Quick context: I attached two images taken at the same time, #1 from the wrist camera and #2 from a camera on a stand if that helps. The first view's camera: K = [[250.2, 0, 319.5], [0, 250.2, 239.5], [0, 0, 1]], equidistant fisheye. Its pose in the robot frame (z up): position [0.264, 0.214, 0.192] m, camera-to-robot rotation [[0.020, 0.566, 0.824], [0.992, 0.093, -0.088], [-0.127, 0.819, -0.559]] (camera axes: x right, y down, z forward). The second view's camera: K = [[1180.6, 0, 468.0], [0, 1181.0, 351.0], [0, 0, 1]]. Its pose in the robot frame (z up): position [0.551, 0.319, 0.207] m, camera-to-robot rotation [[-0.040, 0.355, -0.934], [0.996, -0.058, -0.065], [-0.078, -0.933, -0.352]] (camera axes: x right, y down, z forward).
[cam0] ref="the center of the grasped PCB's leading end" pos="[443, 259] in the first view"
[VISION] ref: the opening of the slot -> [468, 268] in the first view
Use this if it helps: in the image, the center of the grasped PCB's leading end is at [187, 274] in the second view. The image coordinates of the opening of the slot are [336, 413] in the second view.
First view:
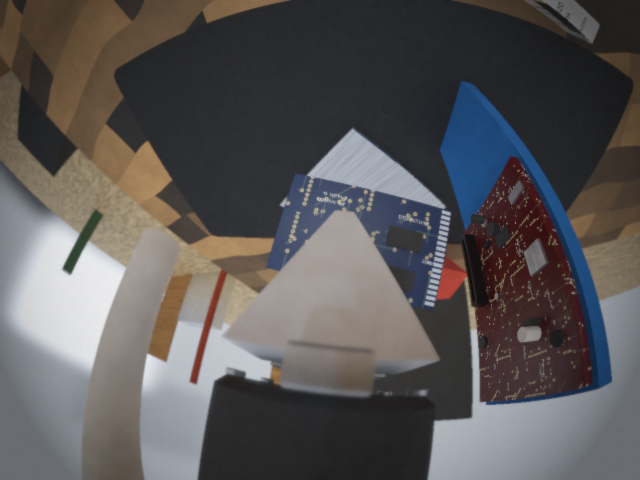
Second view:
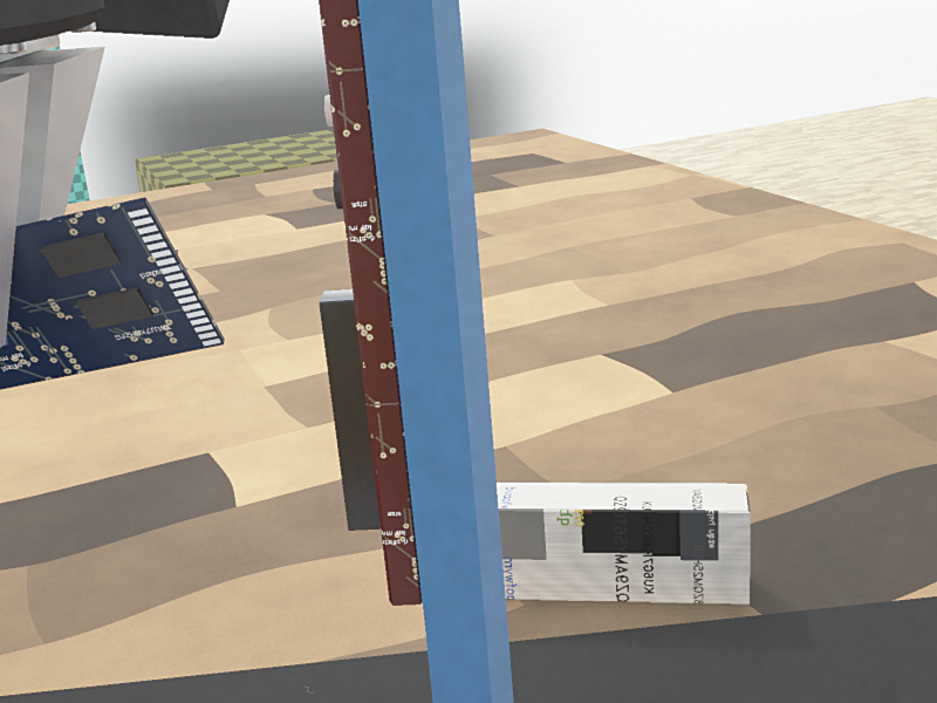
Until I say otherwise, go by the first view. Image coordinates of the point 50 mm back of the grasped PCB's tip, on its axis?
[311, 226]
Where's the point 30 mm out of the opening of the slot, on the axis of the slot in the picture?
[418, 264]
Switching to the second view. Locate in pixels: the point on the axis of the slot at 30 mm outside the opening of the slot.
[162, 423]
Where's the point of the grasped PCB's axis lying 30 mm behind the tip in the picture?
[44, 305]
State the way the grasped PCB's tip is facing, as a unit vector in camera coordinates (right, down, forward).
[0.97, -0.19, -0.15]
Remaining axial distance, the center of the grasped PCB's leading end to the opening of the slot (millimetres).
32 mm
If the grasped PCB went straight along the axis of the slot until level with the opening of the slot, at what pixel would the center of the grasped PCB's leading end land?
[351, 264]
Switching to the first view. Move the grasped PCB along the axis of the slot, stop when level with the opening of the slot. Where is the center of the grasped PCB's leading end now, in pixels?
[509, 265]
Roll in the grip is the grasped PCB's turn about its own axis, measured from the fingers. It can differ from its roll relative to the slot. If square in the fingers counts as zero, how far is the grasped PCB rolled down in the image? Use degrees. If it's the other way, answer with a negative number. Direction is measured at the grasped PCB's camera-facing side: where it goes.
+24
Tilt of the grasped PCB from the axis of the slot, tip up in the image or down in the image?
down
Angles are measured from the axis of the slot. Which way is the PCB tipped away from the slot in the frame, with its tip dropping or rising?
dropping
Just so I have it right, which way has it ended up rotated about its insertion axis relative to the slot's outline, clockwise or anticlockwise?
Clockwise
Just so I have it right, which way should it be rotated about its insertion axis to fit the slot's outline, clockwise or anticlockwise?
Anticlockwise
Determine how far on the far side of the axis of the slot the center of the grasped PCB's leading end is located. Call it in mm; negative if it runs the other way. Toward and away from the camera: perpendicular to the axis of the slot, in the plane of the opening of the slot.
-37
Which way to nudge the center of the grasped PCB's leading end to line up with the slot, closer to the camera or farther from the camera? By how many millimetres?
farther, 37 mm
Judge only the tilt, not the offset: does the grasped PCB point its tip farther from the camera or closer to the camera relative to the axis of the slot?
closer
